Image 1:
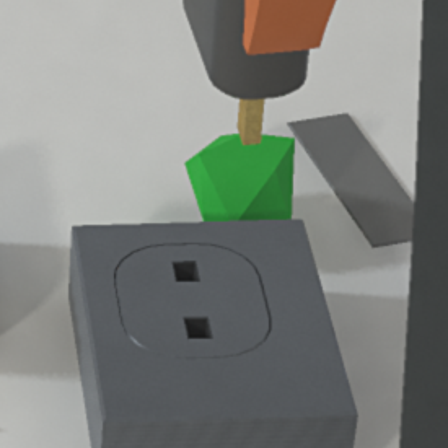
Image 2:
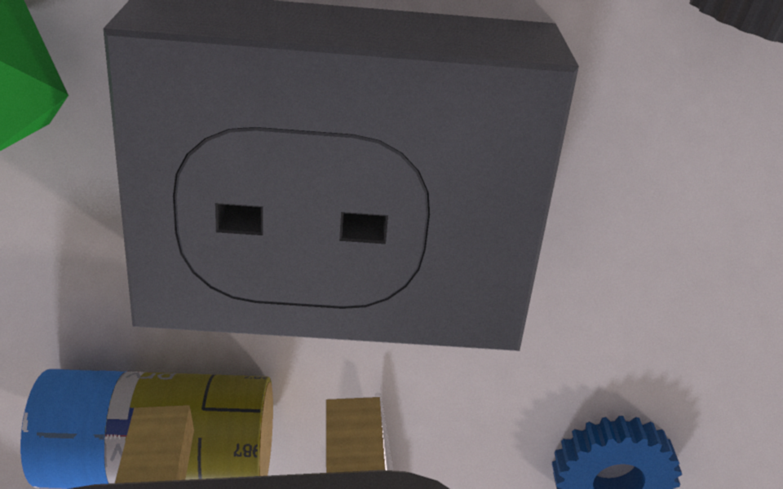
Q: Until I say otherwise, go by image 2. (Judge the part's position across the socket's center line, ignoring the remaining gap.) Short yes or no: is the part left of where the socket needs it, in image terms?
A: Yes

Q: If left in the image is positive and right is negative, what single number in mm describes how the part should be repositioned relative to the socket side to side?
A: -1.1 mm

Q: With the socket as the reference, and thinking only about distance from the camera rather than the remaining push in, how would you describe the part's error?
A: Closer to the camera than the target

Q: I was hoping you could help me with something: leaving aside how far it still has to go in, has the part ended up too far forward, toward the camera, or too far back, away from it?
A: forward

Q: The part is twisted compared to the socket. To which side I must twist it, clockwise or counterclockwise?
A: Clockwise

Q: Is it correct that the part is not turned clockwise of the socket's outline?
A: Yes

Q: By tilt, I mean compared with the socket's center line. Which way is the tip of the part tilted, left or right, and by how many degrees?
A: Left, 3.9 degrees
